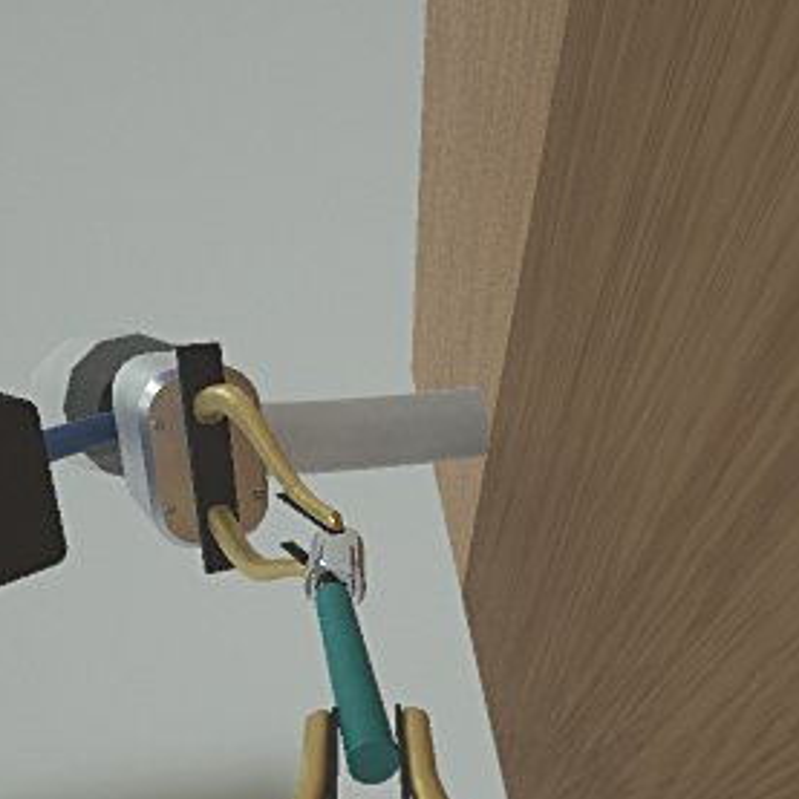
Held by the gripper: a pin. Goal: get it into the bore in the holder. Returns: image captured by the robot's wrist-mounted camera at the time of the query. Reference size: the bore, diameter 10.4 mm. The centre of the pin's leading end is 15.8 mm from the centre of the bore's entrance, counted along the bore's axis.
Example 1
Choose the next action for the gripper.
Tilt the pin's back end 6.9° to the left, pivoting on its leading end. Shift the pin 4 mm further from the camera. Then slide it straight in.

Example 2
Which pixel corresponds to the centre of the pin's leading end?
(333, 599)

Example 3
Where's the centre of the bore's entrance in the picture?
(335, 587)

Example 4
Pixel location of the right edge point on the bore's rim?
(355, 588)

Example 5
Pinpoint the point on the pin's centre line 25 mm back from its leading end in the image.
(345, 649)

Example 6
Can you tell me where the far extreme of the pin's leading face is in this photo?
(332, 615)

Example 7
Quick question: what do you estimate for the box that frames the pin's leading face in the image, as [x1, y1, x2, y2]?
[315, 582, 350, 615]

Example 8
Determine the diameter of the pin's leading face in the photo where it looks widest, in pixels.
36

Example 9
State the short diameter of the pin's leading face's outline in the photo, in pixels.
32

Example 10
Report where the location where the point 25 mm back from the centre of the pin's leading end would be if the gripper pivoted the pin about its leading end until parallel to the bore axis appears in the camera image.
(330, 653)

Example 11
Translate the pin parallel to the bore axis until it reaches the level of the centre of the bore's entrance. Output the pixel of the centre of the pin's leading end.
(334, 571)

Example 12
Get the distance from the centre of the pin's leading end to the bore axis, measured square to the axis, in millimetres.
4
